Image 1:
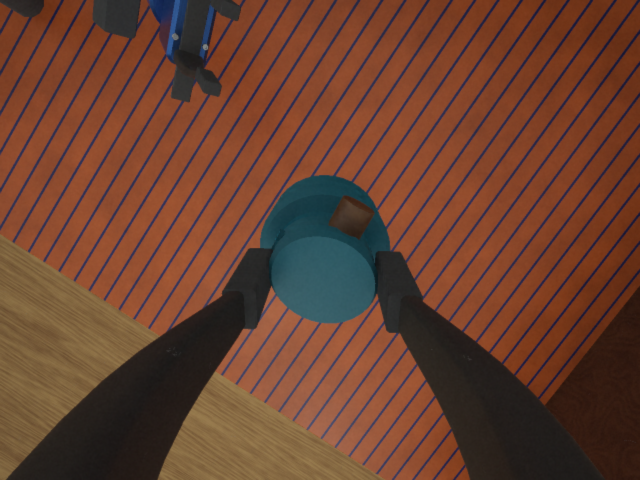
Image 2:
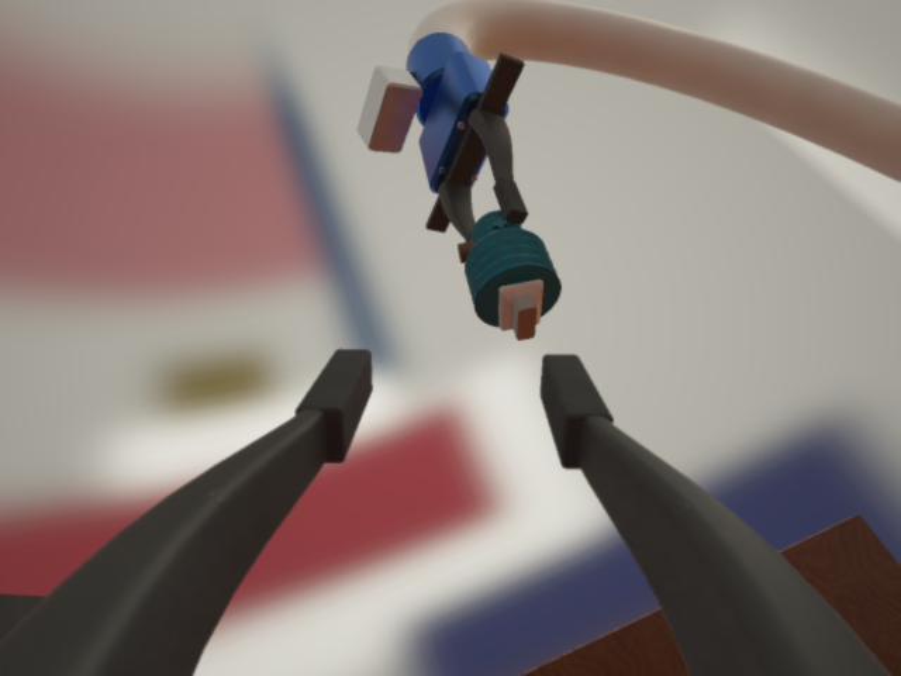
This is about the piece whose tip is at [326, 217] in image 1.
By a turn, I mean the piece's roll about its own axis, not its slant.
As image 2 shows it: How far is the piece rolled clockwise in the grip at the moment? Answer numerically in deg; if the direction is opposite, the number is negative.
-27
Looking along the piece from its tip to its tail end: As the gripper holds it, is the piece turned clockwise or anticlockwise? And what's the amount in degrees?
27 degrees anticlockwise
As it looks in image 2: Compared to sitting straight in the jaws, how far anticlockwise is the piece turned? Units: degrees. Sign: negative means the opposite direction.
27
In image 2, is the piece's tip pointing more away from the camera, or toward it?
Toward
